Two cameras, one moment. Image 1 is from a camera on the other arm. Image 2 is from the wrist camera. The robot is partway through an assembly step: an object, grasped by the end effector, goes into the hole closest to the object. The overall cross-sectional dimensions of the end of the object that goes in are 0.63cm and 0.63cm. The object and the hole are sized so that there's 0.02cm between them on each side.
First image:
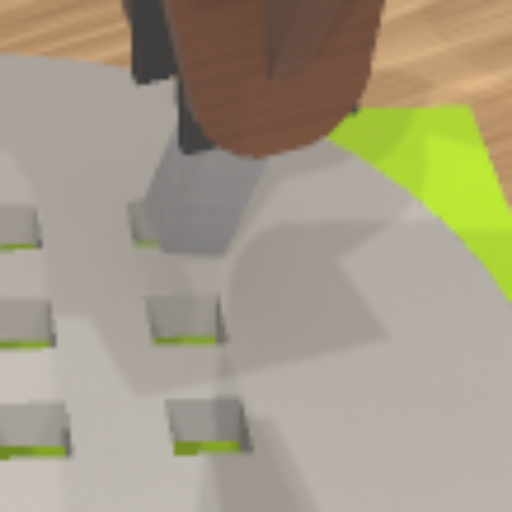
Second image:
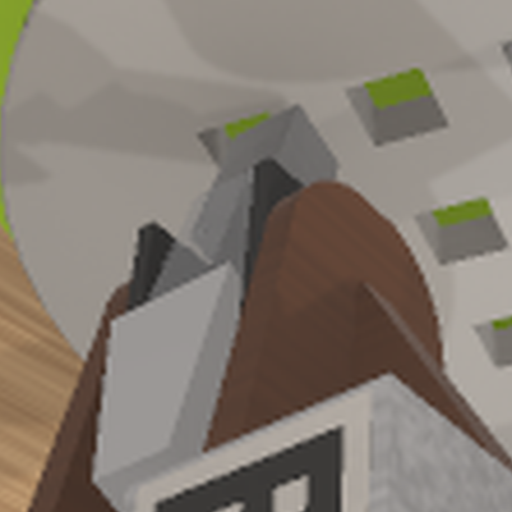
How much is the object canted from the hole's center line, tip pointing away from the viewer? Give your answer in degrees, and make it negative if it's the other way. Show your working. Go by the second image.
If it were straight, the object would be seen about 42° from end-on
It's seen about 27° from end-on
Its tail end leans 42 - 27 = 15° toward the viewer, so its tip points away from the viewer
=> +15
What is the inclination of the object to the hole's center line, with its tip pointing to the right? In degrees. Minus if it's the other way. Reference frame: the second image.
+6
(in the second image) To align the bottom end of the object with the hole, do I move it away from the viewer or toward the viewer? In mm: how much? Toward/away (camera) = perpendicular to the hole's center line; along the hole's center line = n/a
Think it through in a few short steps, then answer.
The second image: tip at (287, 148), hole at (249, 150)
The first image: tip at (181, 231), hole at (165, 222)
Let g be the gap along the axis, d the offset away from the second image's camera, and s the offset to the right in the second image
s ≈ 3.1 mm
In the second image it looks -0.6 mm out along the axis: 0.67 g + 0.74 d - 0.01 s = -0.6
In the first image it looks 1.5 mm across the axis (right is positive): -0.93 d - 0.37 s = 1.5
Solving: g = 2.3 mm, d = -2.8 mm
=> away, 2.8 mm
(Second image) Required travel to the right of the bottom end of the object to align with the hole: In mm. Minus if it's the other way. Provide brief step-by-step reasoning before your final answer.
Tip at (287, 148), hole at (249, 150)
Gap along the axis ≈ 2.3 mm
Pushed straight in, it lands at (289, 130)
Its miss has a component of 37.4 px to the right
Scale that way ≈ 12.02 px/mm
Offset = 37.4 / 12.02 = 3.1 mm
=> -3.1
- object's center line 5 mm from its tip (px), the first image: (199, 191)
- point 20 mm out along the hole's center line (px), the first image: (172, 47)
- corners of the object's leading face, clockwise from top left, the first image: (141, 204), (202, 210), (222, 258), (160, 253)
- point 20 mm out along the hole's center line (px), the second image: (222, 326)
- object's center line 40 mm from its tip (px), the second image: (183, 429)
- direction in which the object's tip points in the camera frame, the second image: [0.11, -0.51, 0.86]
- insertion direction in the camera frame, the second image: [0.04, -0.73, 0.68]
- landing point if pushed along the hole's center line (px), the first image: (180, 251)
